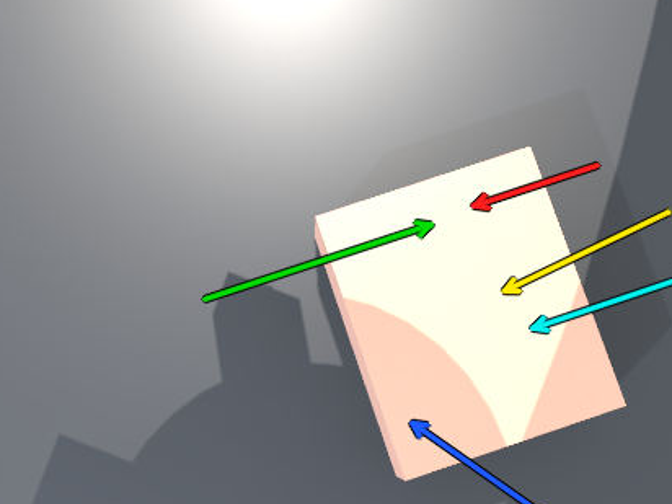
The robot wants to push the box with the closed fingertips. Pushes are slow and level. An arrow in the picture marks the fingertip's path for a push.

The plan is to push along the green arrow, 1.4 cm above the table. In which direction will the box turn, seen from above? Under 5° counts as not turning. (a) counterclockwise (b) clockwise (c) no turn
b
